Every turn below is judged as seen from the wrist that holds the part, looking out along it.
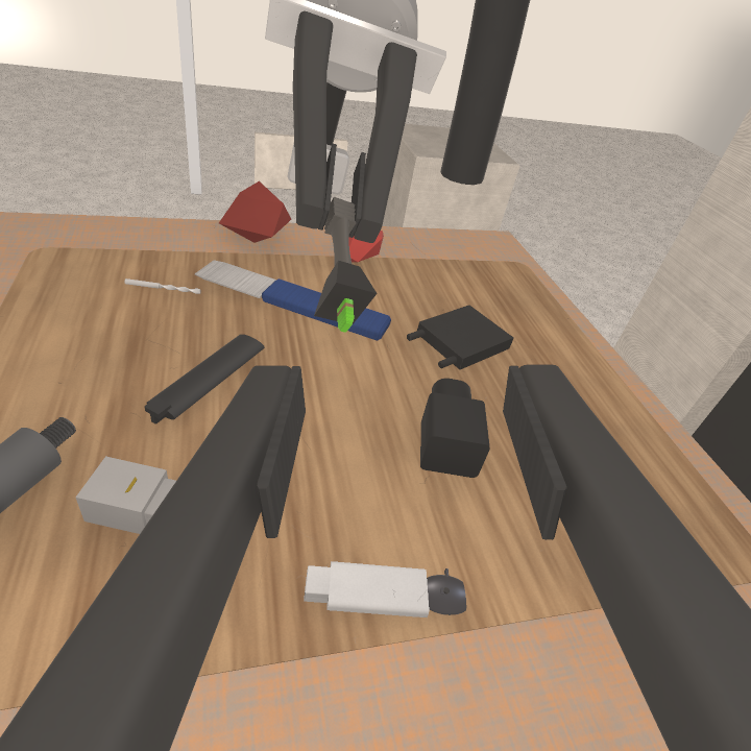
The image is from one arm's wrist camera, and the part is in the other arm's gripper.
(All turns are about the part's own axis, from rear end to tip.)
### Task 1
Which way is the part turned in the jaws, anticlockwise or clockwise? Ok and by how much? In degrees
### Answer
10 degrees anticlockwise

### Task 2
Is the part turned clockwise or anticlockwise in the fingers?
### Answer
Anticlockwise
